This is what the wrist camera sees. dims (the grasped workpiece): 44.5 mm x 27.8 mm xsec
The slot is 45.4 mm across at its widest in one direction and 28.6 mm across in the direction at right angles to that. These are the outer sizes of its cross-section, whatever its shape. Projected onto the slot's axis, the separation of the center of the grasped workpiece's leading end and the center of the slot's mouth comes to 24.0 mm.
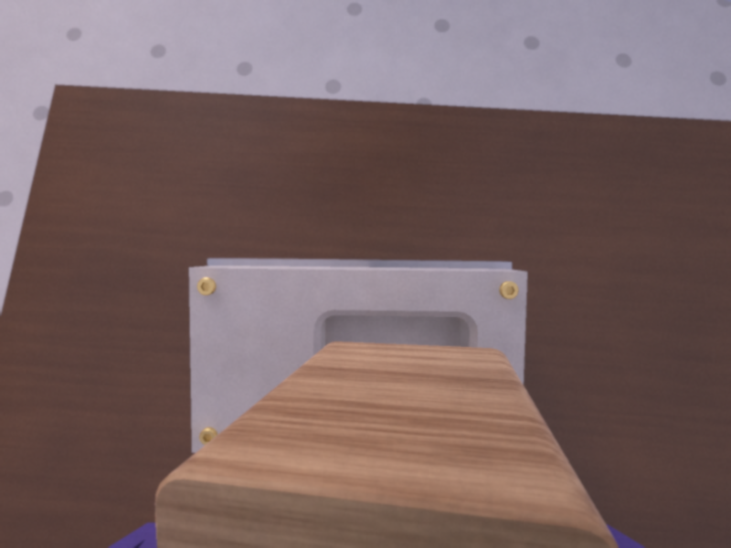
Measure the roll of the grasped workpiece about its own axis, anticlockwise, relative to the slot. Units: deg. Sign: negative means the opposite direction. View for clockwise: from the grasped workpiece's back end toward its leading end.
+1
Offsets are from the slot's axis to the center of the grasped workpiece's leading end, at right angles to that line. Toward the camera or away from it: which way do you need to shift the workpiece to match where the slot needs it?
Toward
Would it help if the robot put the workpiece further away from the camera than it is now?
No
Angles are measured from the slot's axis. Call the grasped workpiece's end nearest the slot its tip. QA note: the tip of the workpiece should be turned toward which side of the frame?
Left
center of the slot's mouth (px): (395, 364)
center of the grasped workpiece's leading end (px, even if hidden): (411, 400)
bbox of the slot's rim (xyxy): [319, 316, 471, 411]
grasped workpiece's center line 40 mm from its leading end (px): (389, 504)
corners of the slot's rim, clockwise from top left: (320, 316), (471, 318), (469, 411), (319, 409)
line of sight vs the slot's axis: 16°
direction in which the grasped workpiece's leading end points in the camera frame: [0.20, -0.06, 0.98]
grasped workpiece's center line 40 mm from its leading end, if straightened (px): (441, 506)
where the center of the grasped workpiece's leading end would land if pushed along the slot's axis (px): (402, 370)
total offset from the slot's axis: 3 mm
